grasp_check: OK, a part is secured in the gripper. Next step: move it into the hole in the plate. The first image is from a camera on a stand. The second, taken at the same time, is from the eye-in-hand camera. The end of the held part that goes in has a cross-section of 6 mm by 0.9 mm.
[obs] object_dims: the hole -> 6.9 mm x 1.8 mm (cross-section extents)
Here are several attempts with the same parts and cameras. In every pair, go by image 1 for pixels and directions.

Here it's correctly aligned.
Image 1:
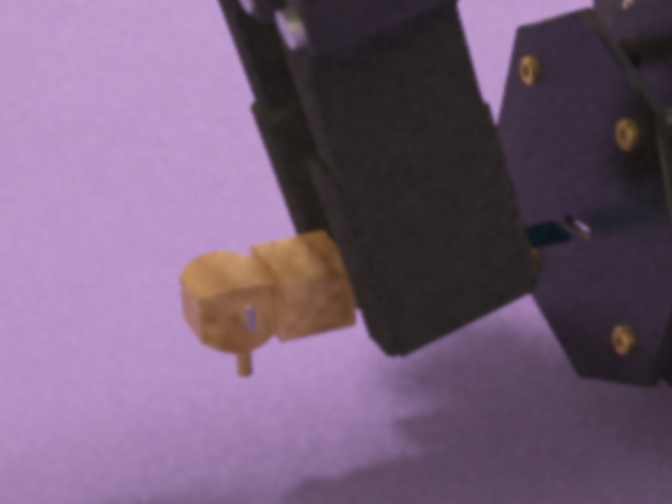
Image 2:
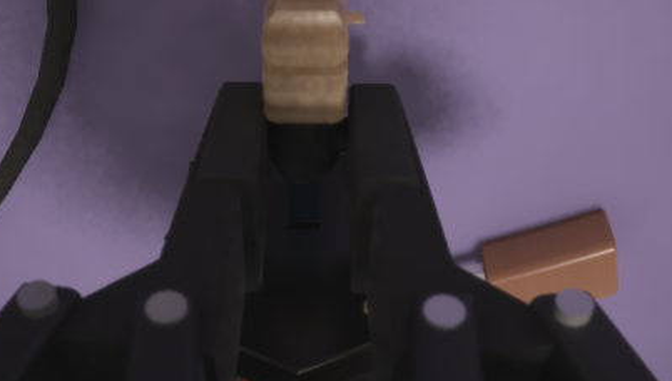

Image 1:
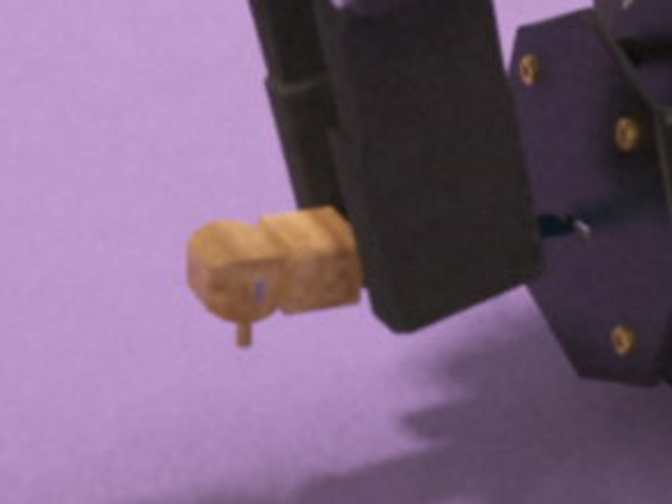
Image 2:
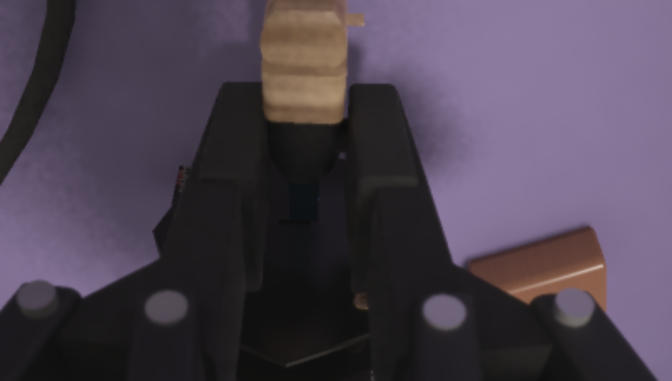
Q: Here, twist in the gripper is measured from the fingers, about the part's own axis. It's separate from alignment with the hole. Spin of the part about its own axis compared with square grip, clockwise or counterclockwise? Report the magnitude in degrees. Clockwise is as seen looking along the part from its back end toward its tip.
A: Clockwise, 3 degrees

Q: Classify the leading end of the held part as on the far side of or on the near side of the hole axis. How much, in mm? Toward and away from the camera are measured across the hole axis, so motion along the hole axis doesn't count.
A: Far side, 1.8 mm

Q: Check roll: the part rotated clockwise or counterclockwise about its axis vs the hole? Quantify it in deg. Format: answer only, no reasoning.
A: Clockwise, 3 degrees

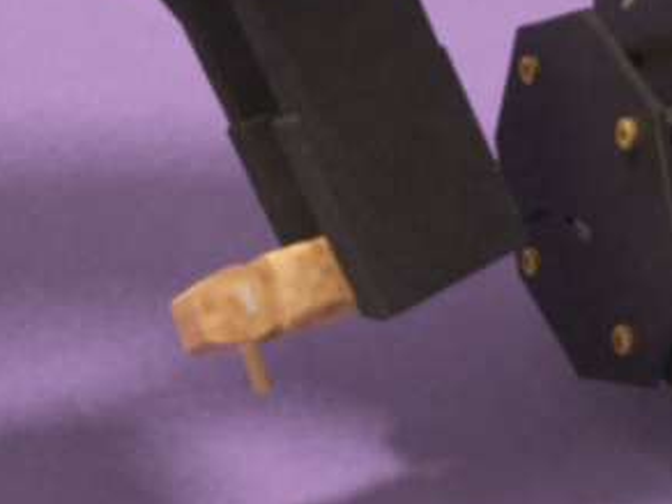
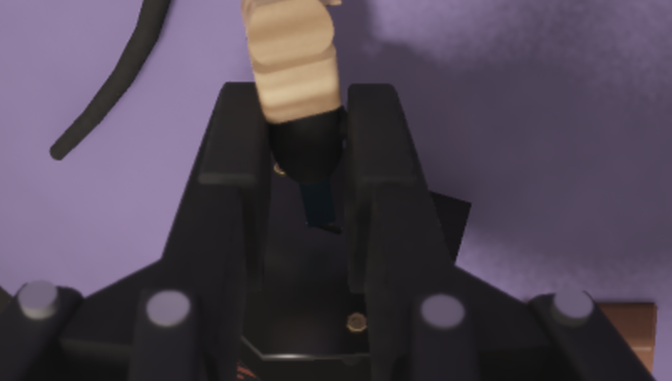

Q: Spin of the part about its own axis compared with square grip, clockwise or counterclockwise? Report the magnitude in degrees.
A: Counterclockwise, 13 degrees

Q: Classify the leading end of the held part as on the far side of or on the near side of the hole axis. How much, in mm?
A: Near side, 1.5 mm

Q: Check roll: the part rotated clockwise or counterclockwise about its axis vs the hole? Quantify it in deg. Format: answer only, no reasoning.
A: Counterclockwise, 34 degrees

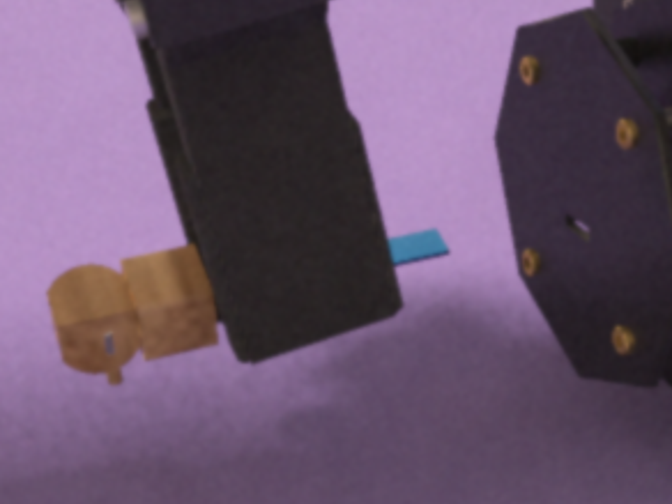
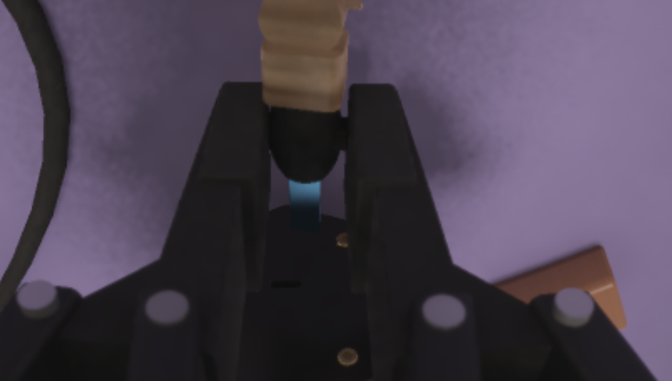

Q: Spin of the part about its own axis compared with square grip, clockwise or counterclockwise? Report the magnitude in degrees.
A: Clockwise, 10 degrees

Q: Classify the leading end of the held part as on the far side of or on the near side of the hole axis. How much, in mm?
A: Far side, 6.1 mm

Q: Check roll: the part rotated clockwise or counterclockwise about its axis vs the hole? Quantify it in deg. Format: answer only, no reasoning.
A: Clockwise, 10 degrees

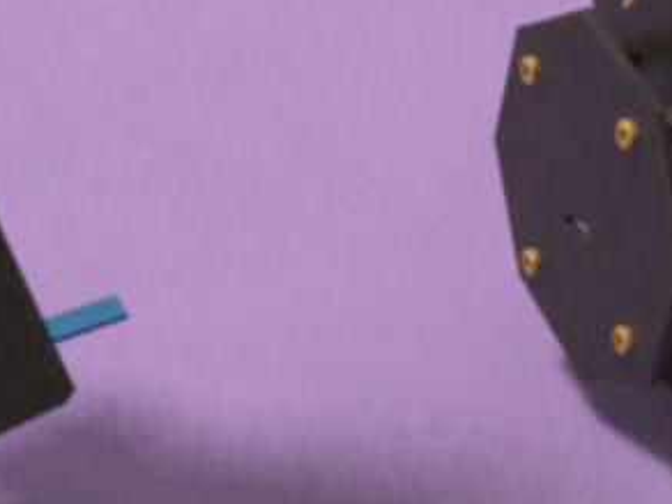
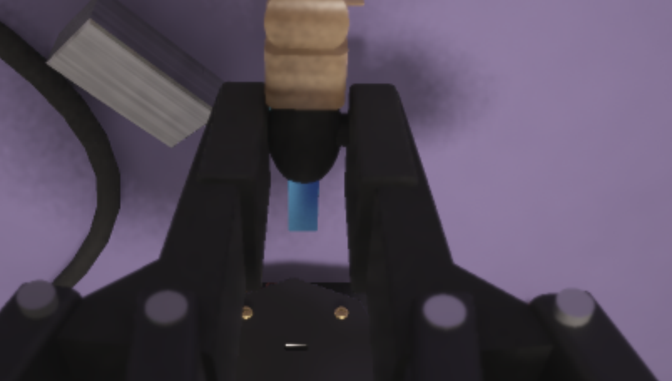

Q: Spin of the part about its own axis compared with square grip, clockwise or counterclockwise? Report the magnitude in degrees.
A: 0 degrees

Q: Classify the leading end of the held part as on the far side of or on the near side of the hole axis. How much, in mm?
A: Far side, 0.8 mm

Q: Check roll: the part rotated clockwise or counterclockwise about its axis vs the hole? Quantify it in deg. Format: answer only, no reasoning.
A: Clockwise, 1 degree
